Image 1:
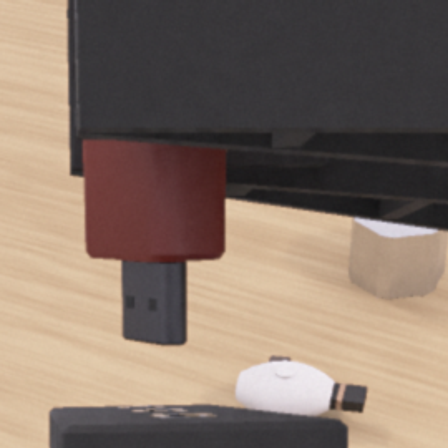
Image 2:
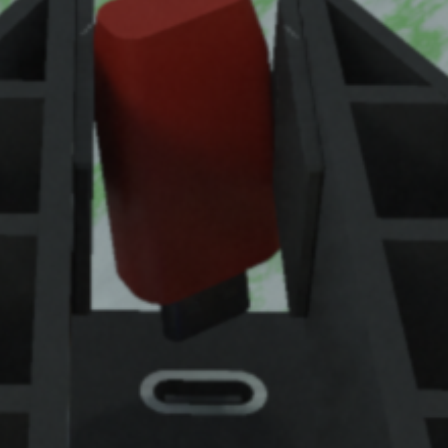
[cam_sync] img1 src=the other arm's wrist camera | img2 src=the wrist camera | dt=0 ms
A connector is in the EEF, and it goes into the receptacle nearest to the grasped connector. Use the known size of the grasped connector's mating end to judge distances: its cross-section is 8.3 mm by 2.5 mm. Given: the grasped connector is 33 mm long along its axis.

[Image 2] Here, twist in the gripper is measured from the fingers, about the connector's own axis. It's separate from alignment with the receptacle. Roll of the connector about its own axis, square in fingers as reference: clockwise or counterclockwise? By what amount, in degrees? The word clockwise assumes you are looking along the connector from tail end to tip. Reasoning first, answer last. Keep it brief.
Across its tip, its midline runs from (165, 339) to (248, 302)
Square in the fingers, that would run from (159, 324) to (254, 316)
So it's rolled about 27° counterclockwise
So: Counterclockwise, 27 degrees

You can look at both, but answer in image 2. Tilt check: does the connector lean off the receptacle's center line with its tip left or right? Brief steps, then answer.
Tip at (207, 320)
30 mm back along its center line: (175, 32)
If it were straight, that would be at (227, 32)
The difference has a component of 51.9 px left
At about 13.11 px/mm, that's 51.9 / 13.11 = 4.0 mm
Its tail end leans asin(4.0 / 30) = 8° that way, so its tip points right
So: Right

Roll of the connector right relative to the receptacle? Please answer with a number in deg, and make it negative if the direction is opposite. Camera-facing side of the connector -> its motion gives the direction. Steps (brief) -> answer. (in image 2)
Across its tip, its midline runs from (165, 339) to (248, 302)
Matched to the receptacle, that would run from (159, 324) to (254, 316)
So it's rolled about 27° right
So: 27

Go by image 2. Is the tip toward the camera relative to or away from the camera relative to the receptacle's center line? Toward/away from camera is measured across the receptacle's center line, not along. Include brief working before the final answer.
Image 2: tip at (207, 320), receptacle at (203, 392)
Image 1: tip at (154, 342), receptacle at (182, 415)
Let g be the gap along the axis, d the offset away from image 2's camera, and s the offset to the right in image 2
s ≈ -0.1 mm
In image 2 it looks 6.1 mm out along the axis: 0.7 g + 0.71 d = 6.1
In image 1 it looks 6.3 mm out along the axis: 1.0 g + 0.02 s = 6.3
Solving: g = 6.3 mm, d = 2.4 mm
So: Away

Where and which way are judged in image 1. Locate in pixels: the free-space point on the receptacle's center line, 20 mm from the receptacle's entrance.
(180, 176)

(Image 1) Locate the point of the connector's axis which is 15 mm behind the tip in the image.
(152, 159)

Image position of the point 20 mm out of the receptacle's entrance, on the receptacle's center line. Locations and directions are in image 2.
(215, 215)

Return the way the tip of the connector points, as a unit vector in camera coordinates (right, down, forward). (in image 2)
[0.12, 0.82, 0.56]

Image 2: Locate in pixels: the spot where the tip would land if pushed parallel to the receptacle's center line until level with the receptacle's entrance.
(203, 373)

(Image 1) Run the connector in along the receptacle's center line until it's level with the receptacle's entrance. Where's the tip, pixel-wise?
(154, 415)

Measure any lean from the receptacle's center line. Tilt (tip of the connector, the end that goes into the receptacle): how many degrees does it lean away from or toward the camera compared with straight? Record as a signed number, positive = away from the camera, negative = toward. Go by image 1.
8°
